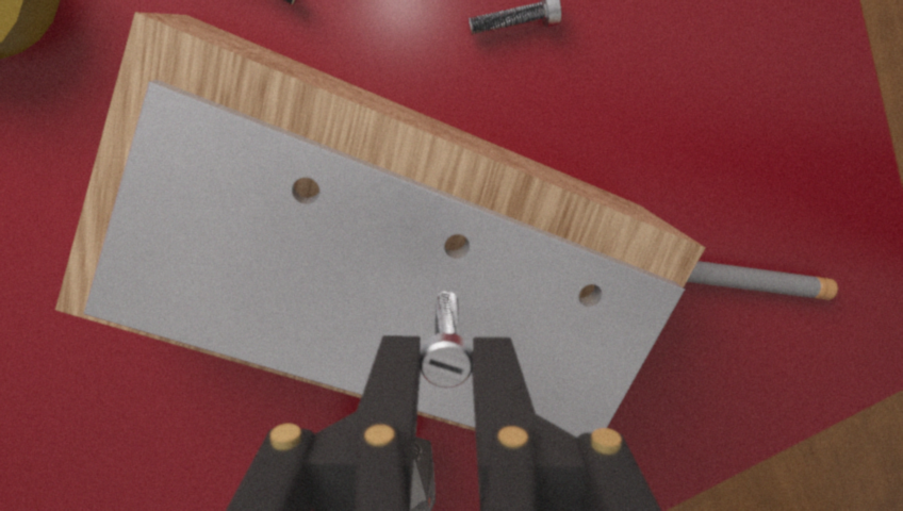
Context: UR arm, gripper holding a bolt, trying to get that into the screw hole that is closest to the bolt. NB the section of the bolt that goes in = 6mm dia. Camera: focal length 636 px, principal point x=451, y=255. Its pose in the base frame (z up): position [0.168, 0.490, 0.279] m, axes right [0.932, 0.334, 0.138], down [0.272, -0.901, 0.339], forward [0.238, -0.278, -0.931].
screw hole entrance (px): x=457, y=246
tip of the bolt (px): x=447, y=300
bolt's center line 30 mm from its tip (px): x=446, y=363
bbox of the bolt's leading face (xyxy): [436, 290, 458, 310]
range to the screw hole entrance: 17.5 cm
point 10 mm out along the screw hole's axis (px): x=462, y=259
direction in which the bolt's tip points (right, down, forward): [0.00, -0.38, 0.92]
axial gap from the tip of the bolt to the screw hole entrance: 14 mm
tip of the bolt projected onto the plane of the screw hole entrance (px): x=440, y=281
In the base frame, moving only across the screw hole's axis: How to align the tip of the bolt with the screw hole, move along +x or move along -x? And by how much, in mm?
+x, 1 mm
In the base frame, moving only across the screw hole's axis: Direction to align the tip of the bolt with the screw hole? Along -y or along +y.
+y
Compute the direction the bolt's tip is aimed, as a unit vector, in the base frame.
[0.11, 0.09, -0.99]
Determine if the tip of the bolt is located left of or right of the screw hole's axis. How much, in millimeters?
left, 8 mm
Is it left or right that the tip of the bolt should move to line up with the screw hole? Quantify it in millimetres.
right, 8 mm
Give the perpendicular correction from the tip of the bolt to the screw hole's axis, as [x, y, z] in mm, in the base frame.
[1.0, 11.0, 0.0]
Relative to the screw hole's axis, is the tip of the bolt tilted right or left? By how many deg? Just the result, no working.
right, 8 degrees
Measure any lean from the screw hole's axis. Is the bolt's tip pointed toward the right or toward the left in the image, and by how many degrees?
Toward the right, 8°
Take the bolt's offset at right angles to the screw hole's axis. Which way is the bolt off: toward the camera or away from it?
Away from the camera, 8 mm.
